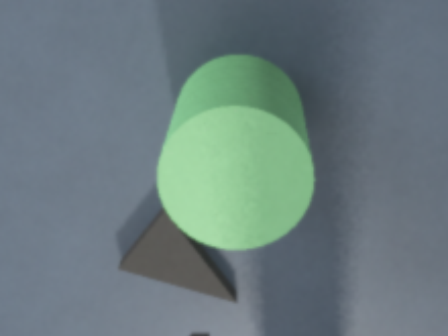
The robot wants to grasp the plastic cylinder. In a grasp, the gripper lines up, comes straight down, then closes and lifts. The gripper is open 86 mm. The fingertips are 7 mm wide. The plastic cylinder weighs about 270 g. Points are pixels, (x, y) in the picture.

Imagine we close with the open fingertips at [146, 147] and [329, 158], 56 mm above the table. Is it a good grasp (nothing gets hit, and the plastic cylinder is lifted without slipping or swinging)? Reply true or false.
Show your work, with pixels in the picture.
Way in: clear.
The fingers overlap it by 27 mm from their tips.
Width at the pads: 67 mm
Once gripped, the pads press on it head-on.
Weight: about 270 g
Center of mass: [237, 146], 3 mm horizontally from the middle of where it's gripped
The pads can hold that.
Answer: true
